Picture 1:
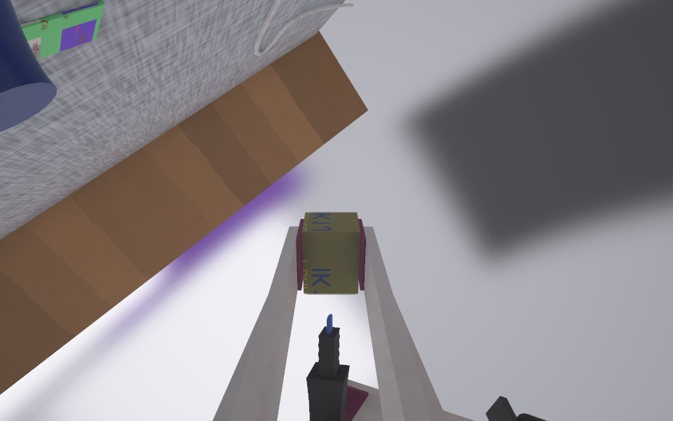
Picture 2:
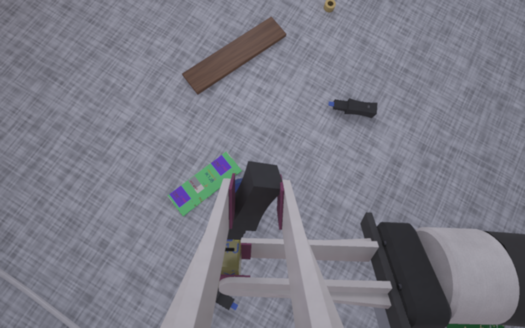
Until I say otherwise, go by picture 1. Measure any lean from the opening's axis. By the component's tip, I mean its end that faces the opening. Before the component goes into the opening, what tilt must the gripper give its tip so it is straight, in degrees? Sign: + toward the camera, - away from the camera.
+20°
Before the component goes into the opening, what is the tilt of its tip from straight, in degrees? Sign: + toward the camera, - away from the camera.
-20°
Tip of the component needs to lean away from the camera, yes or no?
No
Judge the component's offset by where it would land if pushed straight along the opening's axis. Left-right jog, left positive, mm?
2 mm
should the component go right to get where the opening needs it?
no
